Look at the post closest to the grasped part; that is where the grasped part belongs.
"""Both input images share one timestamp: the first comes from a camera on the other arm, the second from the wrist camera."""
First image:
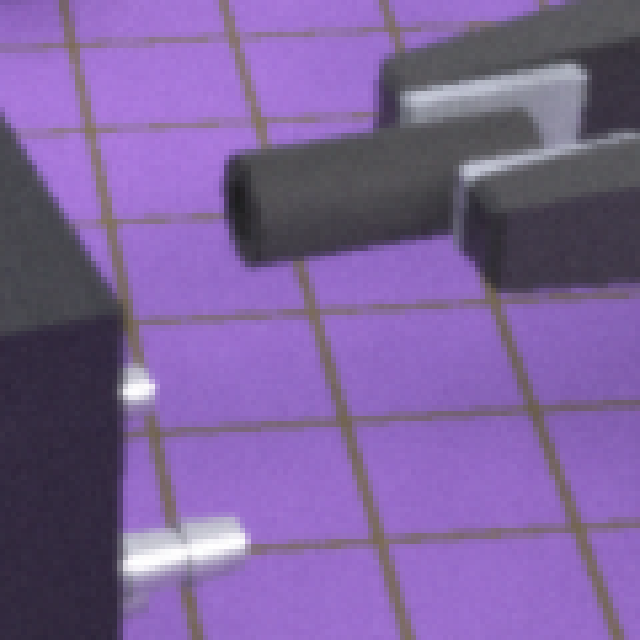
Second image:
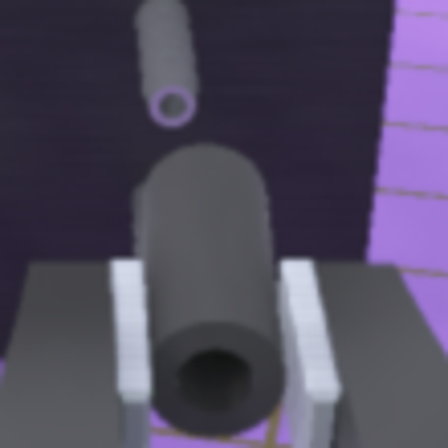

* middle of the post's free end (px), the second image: [172, 106]
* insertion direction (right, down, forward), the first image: [-0.94, 0.20, -0.27]
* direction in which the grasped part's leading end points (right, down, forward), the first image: [-0.95, 0.18, -0.24]
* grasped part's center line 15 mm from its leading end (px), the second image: [209, 285]
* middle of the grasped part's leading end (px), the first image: [240, 211]
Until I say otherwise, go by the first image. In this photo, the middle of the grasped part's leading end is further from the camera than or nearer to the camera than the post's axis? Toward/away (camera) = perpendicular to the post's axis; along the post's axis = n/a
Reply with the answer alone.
further
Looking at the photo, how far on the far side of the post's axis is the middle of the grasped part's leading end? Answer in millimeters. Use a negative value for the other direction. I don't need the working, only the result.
+1.6
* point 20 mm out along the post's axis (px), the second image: [184, 207]
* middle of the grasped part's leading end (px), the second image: [203, 198]
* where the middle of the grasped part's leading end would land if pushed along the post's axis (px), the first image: [56, 245]
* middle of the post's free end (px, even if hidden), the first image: [62, 255]
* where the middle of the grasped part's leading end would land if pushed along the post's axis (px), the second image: [191, 107]
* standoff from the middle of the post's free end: 18.2 mm
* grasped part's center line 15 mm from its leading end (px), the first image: [389, 186]
